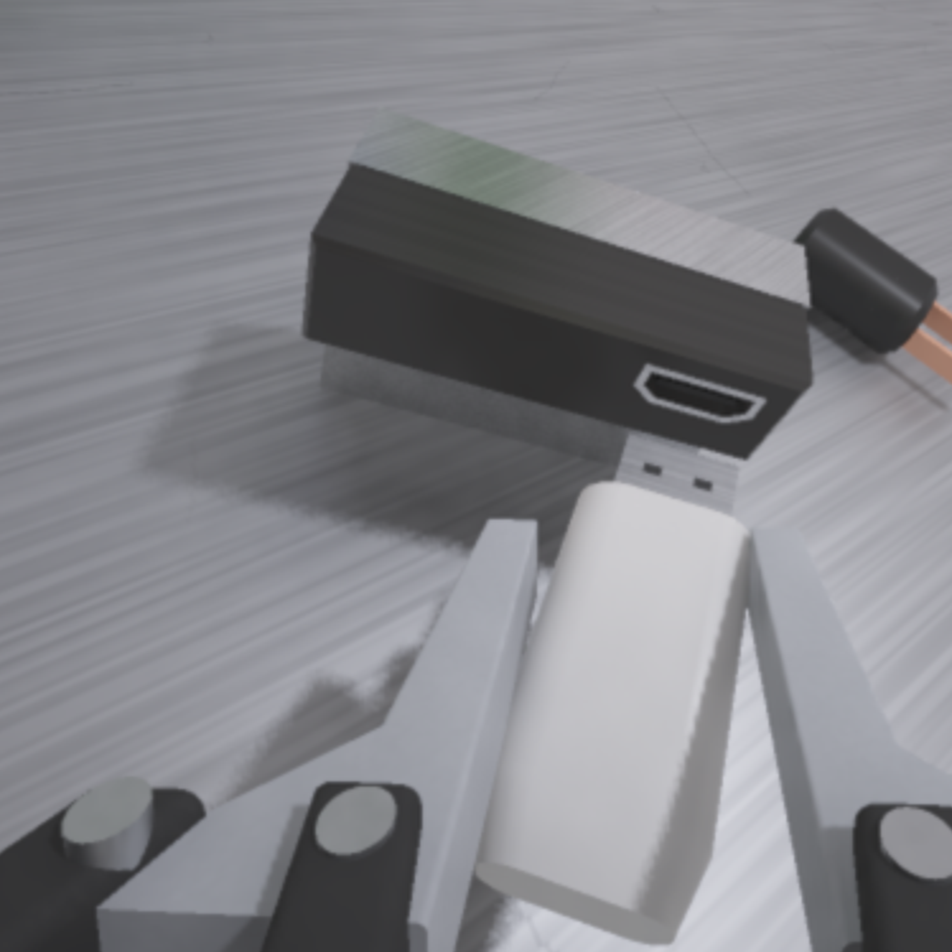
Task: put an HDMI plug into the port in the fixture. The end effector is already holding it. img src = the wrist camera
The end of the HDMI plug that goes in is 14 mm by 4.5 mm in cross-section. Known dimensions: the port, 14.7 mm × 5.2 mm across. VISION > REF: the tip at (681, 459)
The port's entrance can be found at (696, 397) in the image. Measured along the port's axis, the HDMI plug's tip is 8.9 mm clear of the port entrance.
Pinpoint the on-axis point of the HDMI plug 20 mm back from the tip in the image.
(644, 611)
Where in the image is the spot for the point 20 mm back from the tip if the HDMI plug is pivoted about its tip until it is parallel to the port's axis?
(673, 625)
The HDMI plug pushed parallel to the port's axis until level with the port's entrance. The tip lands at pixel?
(684, 401)
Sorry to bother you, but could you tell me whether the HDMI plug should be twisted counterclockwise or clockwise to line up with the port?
Clockwise
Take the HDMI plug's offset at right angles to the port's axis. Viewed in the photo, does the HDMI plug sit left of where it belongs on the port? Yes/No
Yes
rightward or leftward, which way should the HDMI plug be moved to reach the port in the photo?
rightward
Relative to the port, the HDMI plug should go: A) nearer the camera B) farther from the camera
A
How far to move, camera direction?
1.0 mm toward the camera.
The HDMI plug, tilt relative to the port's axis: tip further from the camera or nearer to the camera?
Further
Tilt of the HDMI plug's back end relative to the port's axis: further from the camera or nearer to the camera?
Nearer
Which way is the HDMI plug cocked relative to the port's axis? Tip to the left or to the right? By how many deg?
9 degrees right
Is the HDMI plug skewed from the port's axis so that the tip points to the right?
Yes
